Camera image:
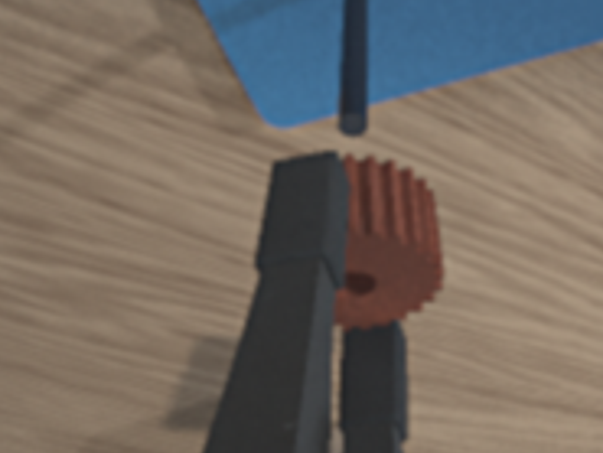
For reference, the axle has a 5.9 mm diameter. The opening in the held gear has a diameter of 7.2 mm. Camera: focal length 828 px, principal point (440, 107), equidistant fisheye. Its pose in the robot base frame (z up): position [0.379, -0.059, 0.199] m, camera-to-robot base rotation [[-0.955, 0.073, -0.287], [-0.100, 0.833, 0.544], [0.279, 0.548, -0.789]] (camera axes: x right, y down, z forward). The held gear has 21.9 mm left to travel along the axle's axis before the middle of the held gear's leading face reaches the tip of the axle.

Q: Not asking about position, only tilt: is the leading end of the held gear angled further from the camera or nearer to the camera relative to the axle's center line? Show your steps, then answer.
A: If it were straight, the held gear would be seen about 46° from end-on
It's seen about 52° from end-on
Its tail end leans 52 - 46 = 6° further from the camera, so its leading end points nearer to the camera
=> nearer
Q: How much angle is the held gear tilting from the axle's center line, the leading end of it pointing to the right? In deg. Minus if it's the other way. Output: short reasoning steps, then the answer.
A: Leading end at (350, 210)
10 mm back along its center line: (352, 260)
If it were straight, that would be at (350, 256)
The difference has a component of 2.7 px to the right
At about 6.38 px/mm, that's 2.7 / 6.38 = 0.4 mm
Its tail end leans asin(0.4 / 10) = 2° that way, so its leading end points to the left
=> -2
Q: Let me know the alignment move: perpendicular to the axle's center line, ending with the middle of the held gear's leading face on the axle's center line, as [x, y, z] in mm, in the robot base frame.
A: [-0.1, 0.0, 0.0]
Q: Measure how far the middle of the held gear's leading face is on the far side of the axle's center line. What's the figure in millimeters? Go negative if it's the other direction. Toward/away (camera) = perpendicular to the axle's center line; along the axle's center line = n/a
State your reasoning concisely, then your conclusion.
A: Leading end at (350, 210), axle at (352, 125)
Gap along the axis ≈ 21.9 mm
Pushed straight on, it lands at (352, 125)
Its miss has a component of 0.1 px further from the camera
Scale that way ≈ 4.17 px/mm
Offset = 0.1 / 4.17 = 0.0 mm
=> 0.0
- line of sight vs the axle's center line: 40°
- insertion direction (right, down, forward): [-0.07, -0.62, 0.78]
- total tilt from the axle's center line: 7°
